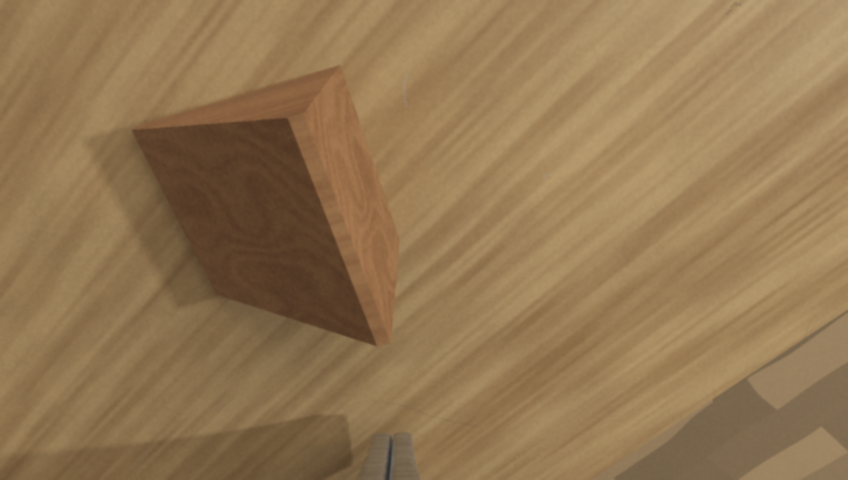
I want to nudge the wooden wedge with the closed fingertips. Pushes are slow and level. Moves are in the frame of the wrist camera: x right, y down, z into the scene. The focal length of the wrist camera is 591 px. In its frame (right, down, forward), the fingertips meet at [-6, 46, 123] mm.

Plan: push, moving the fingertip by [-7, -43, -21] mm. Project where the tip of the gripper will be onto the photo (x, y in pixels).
[346, 255]

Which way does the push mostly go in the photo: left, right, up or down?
up

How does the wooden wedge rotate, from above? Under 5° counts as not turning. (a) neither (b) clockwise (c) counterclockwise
c
